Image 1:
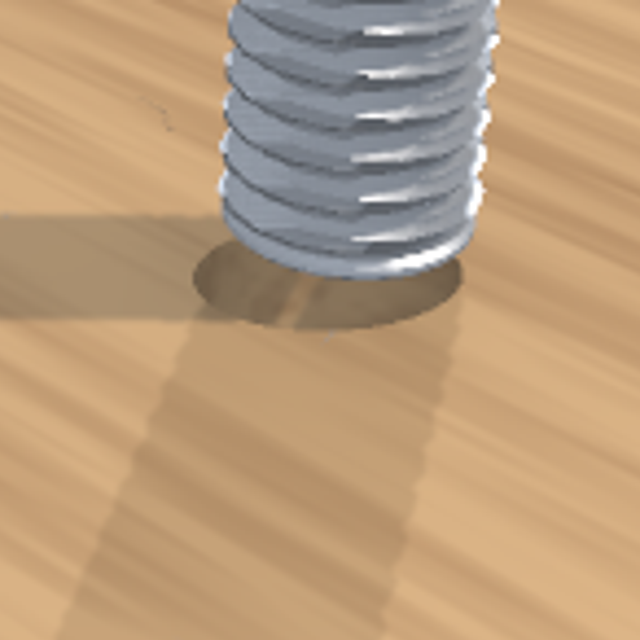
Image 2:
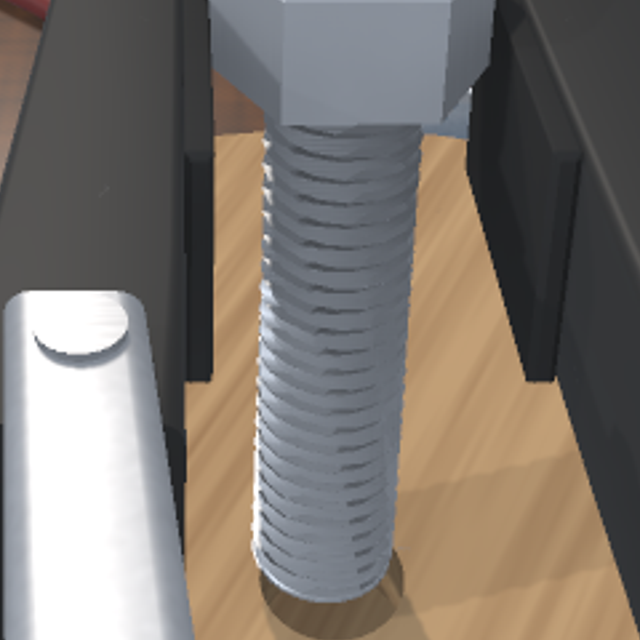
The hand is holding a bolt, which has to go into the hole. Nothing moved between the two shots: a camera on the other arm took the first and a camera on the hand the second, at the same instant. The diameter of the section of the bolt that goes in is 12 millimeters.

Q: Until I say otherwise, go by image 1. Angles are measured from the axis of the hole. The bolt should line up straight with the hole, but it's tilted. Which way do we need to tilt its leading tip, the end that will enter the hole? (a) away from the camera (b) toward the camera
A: b
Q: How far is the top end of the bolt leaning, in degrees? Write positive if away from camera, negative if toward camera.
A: -6°
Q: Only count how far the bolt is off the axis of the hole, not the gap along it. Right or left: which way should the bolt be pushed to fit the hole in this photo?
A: It should be pushed to the left.
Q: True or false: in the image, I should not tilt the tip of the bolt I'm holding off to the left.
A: True
